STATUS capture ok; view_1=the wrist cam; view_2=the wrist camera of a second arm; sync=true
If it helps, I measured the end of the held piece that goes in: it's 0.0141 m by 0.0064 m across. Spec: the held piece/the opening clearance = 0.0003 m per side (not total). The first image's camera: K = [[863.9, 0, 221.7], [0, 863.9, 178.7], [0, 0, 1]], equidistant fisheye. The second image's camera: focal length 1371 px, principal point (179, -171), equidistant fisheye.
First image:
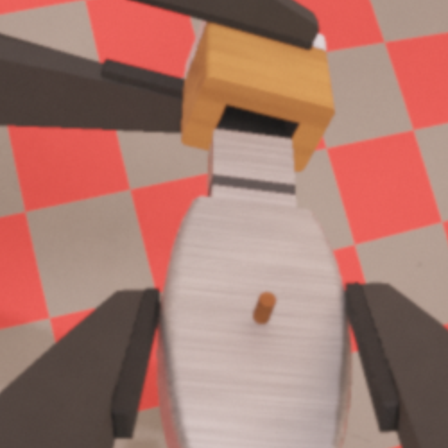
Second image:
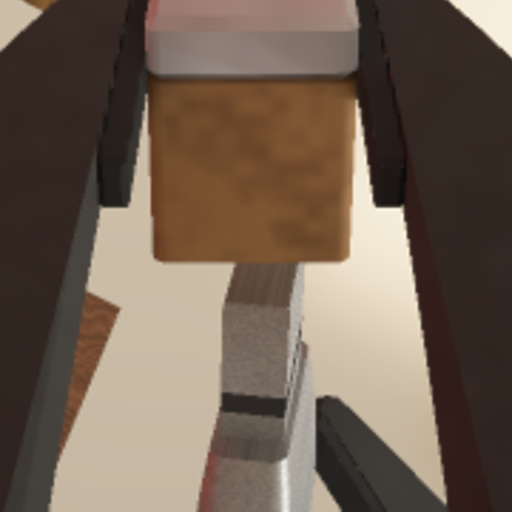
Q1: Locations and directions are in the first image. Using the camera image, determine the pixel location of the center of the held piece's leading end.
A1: (249, 146)

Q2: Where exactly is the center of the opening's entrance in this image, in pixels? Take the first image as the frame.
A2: (257, 126)

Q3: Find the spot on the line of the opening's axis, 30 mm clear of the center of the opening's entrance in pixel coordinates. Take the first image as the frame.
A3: (261, 250)

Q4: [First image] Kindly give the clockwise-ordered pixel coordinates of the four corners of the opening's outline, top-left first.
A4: (225, 104), (300, 122), (287, 148), (214, 131)

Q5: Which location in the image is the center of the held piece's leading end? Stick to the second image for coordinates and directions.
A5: (266, 264)

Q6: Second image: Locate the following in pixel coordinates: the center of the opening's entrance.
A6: (251, 188)

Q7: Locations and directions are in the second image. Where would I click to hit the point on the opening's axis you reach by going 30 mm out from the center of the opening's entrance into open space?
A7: (249, 418)

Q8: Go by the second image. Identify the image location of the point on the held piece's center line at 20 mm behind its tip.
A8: (260, 415)

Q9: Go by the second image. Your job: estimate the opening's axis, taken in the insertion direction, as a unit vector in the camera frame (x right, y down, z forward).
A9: [-0.02, -0.96, -0.30]

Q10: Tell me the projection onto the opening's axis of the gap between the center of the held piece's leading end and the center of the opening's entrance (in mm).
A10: 8

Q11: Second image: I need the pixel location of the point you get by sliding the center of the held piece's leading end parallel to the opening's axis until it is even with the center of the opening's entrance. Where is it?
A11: (267, 200)

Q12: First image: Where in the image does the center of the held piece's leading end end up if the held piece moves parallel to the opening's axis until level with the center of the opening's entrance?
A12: (248, 118)

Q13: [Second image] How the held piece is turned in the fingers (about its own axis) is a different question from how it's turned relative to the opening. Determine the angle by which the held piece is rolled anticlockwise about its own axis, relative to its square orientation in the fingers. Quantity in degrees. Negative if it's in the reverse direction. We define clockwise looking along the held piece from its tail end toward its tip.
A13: -12

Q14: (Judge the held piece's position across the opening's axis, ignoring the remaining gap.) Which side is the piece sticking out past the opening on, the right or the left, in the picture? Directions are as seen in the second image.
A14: right

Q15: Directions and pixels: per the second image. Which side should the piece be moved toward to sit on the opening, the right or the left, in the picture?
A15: left

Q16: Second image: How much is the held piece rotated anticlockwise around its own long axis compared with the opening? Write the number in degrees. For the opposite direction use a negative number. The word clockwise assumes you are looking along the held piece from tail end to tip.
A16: 8

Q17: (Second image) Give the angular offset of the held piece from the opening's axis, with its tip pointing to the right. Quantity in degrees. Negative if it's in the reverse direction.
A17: 1

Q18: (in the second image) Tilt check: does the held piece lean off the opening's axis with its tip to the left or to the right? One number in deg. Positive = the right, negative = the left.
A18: 1

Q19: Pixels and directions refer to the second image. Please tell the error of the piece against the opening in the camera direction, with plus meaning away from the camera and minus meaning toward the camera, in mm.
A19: -2 mm

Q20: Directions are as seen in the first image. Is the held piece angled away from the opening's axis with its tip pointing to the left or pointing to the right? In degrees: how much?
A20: 0°

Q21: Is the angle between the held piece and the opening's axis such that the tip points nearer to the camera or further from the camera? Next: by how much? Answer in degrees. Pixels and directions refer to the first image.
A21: 1° nearer
